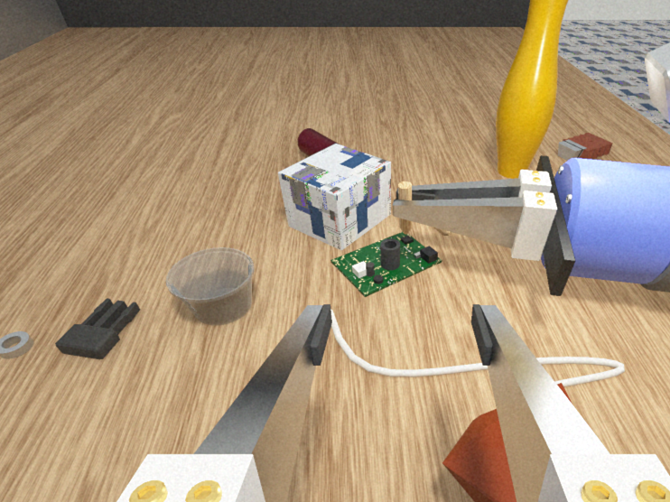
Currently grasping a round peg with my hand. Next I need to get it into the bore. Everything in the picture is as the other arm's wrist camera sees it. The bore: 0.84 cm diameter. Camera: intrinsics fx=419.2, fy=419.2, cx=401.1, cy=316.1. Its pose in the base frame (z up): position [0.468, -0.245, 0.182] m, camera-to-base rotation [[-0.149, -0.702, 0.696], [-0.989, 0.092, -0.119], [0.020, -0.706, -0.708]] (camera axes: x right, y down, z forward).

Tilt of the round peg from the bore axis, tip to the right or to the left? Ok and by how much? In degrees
3° right
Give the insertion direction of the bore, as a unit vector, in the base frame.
[0.00, 0.00, -1.00]
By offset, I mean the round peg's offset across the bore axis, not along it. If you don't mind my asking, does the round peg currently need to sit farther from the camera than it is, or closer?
closer
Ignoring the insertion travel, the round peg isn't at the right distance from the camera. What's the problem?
It's too far from the camera.
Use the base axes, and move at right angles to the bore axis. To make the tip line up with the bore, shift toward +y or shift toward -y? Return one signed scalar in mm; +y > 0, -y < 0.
10.9
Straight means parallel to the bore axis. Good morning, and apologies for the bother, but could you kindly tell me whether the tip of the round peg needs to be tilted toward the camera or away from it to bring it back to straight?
Toward
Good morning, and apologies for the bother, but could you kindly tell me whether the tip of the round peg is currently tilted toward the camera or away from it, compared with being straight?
Away
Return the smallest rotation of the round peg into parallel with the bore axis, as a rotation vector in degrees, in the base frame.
[3, 4, 0]
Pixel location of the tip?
(406, 232)
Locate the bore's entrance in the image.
(390, 244)
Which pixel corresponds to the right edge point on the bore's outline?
(396, 244)
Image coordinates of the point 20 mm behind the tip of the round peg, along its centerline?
(405, 207)
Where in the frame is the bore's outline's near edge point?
(390, 248)
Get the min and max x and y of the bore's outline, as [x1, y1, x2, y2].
[384, 240, 396, 248]
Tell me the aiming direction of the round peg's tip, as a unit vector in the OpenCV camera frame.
[0.03, 0.65, 0.76]
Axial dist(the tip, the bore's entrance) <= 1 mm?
No
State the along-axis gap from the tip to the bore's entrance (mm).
6.3
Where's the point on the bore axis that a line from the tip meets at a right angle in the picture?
(390, 236)
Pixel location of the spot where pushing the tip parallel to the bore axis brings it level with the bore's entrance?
(405, 240)
